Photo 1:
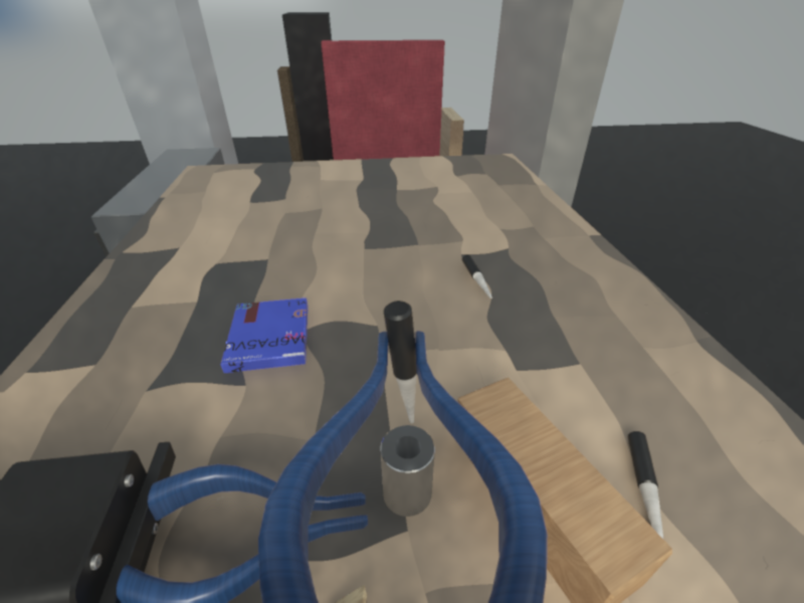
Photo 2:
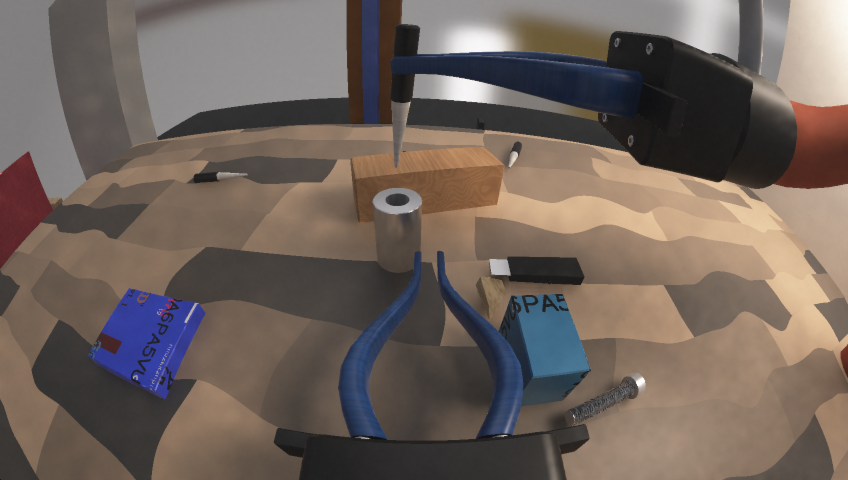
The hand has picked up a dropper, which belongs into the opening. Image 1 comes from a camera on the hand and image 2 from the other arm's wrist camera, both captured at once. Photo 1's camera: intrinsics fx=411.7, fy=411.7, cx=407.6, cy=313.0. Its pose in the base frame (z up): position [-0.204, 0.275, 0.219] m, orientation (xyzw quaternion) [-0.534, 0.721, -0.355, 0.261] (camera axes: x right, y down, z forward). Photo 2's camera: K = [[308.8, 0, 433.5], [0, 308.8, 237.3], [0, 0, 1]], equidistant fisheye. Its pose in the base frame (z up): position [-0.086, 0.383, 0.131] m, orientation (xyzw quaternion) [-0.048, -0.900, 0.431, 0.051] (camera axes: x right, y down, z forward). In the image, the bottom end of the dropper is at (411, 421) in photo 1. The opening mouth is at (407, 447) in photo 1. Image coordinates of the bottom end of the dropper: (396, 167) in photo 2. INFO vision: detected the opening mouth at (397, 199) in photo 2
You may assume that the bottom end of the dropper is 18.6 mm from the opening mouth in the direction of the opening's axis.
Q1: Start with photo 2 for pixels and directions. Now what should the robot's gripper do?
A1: Swing the dropper's rear end 4° left and 6° away from the camera, pivoting on its leading end. Move the dropper 2 mm toward the camera. Then push it straight in.
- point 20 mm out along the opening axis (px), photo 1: (407, 421)
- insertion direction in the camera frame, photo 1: [0.00, 0.79, 0.61]
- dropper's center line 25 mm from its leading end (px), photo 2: (399, 122)
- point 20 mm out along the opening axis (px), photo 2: (396, 166)
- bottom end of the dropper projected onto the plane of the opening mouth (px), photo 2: (396, 197)
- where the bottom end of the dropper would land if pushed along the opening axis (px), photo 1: (411, 445)
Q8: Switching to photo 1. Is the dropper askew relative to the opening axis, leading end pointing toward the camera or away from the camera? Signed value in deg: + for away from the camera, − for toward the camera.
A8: 5
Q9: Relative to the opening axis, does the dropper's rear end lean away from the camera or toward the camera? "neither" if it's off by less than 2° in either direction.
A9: toward
